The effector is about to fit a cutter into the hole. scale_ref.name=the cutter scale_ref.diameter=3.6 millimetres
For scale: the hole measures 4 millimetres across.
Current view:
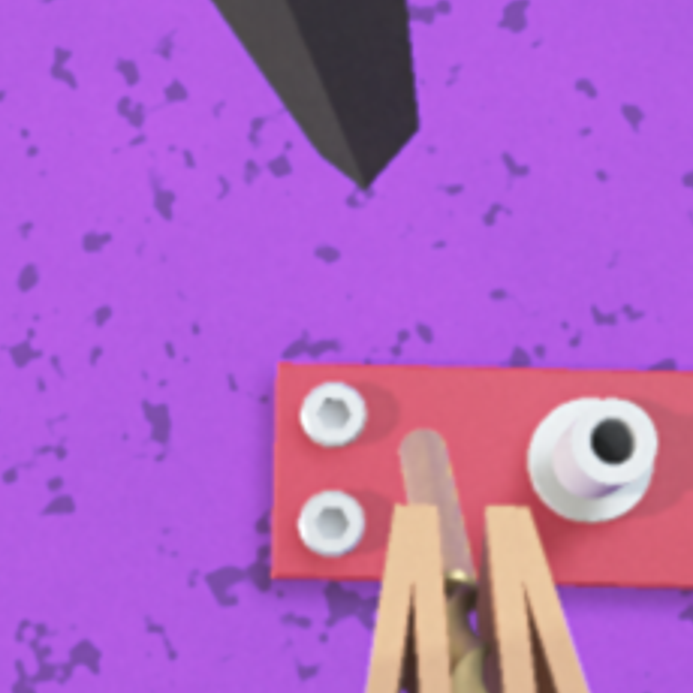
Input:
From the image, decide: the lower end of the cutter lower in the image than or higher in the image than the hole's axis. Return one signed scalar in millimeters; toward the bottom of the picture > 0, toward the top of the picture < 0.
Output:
2
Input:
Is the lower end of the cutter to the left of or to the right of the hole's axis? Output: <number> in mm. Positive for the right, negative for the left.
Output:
-17
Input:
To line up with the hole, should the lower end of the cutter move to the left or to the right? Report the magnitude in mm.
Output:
right, 17 mm
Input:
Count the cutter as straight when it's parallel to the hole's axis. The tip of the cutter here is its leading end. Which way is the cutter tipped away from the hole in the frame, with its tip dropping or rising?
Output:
rising
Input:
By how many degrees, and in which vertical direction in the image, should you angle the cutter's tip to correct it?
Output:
25° down
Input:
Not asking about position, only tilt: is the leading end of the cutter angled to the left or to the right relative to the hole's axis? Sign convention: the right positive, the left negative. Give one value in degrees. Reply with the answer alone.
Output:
-1
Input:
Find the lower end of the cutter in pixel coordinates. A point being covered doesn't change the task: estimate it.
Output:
(422, 449)
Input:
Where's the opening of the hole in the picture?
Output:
(613, 441)
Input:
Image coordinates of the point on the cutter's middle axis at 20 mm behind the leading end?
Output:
(442, 548)
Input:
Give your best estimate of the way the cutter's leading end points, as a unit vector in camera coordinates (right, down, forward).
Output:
[0.01, -0.24, 0.97]
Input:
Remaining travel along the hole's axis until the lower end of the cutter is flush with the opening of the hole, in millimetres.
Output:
Hard to tell from nearly end-on: about 9 to 31 mm. A side view would settle it.
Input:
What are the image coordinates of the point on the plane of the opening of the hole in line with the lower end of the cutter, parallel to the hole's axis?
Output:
(413, 470)
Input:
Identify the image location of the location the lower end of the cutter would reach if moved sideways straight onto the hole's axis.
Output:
(644, 417)
